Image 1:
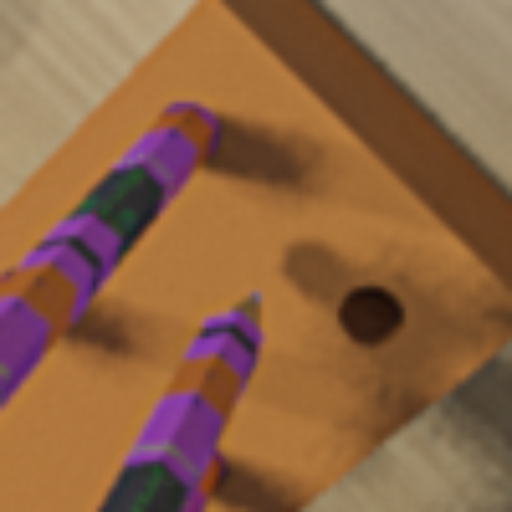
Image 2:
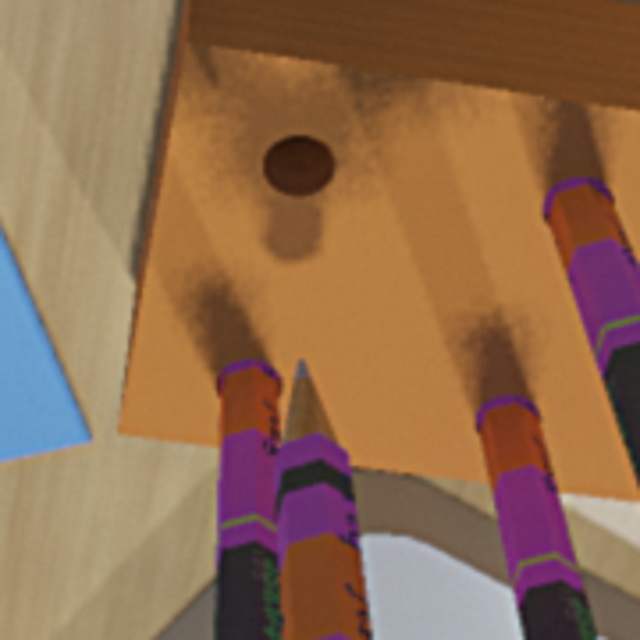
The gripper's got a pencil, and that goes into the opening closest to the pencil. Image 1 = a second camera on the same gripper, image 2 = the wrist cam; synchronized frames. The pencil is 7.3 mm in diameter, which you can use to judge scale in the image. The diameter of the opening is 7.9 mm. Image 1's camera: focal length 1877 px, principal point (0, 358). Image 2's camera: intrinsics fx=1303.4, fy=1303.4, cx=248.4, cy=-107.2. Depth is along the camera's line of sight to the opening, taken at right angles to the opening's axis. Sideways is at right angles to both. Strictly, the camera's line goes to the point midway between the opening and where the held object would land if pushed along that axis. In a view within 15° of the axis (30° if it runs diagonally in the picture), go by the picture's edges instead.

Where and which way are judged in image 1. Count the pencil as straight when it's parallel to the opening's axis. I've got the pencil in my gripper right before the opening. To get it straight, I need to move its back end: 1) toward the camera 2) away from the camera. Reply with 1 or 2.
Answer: 1

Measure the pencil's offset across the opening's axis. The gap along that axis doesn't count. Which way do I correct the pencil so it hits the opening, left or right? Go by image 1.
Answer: right

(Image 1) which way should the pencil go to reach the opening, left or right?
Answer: right

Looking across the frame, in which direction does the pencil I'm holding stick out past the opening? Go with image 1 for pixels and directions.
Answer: To the left.

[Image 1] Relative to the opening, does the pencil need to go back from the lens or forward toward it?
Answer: Back from the lens, 2.4 mm.

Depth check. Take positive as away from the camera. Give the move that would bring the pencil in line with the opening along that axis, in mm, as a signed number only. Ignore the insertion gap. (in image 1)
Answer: +2.4

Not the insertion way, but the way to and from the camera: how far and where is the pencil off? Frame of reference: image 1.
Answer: 2.4 mm too close to the camera
